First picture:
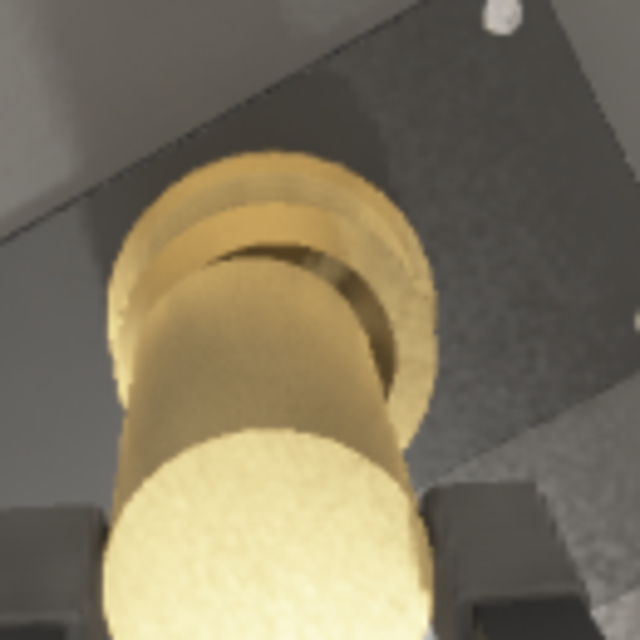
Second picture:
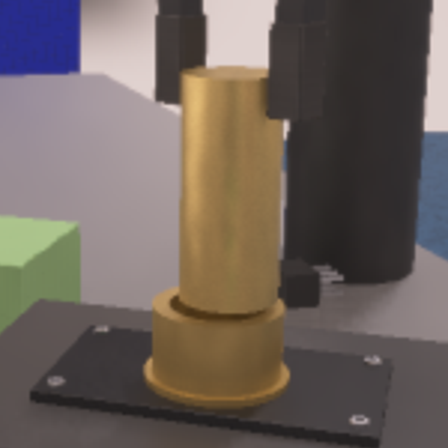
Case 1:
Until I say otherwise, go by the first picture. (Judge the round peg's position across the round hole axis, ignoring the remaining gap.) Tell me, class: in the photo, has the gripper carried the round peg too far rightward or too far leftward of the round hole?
It has carried it too far leftward.
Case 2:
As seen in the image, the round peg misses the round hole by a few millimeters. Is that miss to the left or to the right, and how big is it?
To the left, 3 mm
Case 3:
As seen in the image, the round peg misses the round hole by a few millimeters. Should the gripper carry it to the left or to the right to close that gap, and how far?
To the right, 3 mm
